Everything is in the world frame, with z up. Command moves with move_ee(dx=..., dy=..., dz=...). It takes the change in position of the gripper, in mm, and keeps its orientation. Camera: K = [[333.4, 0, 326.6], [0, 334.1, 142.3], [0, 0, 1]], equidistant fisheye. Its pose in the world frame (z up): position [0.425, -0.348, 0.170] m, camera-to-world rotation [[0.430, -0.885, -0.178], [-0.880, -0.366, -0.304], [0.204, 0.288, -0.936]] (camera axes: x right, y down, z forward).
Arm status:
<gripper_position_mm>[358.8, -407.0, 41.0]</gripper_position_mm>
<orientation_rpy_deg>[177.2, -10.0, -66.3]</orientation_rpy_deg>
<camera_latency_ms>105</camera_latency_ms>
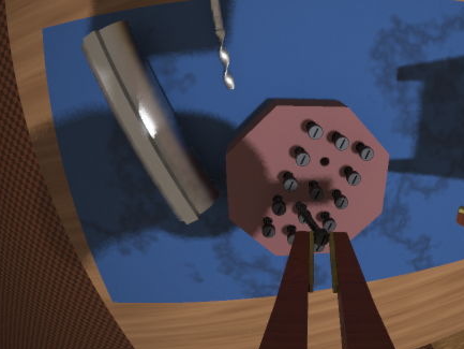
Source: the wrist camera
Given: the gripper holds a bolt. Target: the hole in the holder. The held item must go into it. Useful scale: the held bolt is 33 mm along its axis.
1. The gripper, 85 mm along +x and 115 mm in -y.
move_ee(dx=85.0, dy=-115.0, dz=0.0)
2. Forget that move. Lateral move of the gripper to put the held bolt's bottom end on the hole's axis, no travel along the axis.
move_ee(dx=22.6, dy=-8.5, dz=0.0)
